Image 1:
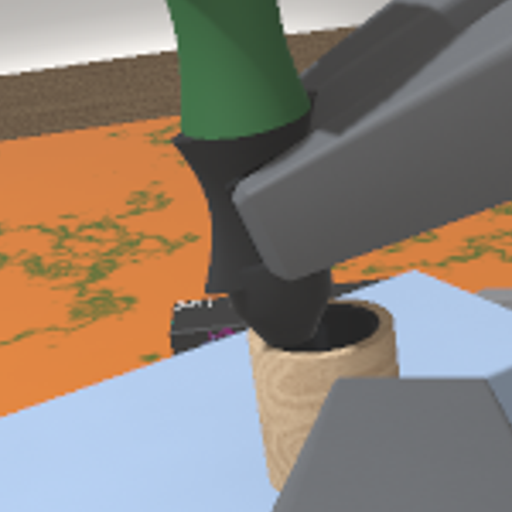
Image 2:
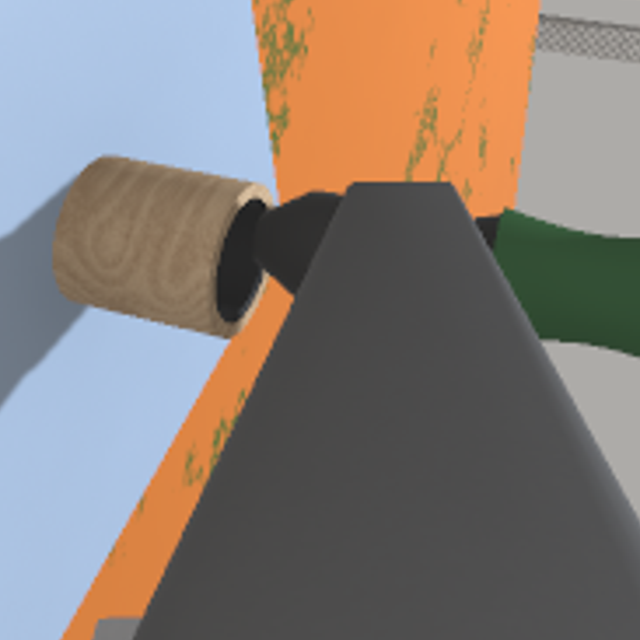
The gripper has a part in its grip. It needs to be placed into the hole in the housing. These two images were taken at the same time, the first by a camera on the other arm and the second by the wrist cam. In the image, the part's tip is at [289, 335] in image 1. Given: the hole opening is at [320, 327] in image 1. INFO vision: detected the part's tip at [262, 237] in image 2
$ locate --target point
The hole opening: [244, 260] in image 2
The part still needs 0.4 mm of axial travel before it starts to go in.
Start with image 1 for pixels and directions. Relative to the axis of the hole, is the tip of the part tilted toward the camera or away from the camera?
Away
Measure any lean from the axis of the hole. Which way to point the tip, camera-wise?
Toward the camera.
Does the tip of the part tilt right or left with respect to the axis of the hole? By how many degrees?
3.5 deg right
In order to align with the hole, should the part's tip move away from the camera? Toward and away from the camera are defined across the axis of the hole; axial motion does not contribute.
Yes
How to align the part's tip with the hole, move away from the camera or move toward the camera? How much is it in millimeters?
3 mm away
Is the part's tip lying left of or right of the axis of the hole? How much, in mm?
5 mm left
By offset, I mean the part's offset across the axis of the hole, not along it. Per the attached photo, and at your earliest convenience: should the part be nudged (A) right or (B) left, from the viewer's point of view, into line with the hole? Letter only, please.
A
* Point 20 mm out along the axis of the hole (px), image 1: [306, 211]
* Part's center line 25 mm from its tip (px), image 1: [260, 191]
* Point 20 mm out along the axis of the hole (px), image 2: [367, 286]
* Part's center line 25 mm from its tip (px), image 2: [416, 261]
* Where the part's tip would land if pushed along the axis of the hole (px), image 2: [259, 236]
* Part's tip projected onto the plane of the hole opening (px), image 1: [290, 337]
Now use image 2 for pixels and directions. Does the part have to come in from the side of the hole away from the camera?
Yes
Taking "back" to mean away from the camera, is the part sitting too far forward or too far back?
too far back
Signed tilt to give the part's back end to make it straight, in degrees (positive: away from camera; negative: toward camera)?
-2.8°
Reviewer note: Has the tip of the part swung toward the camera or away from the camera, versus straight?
The tip has swung 2.8° toward the camera.
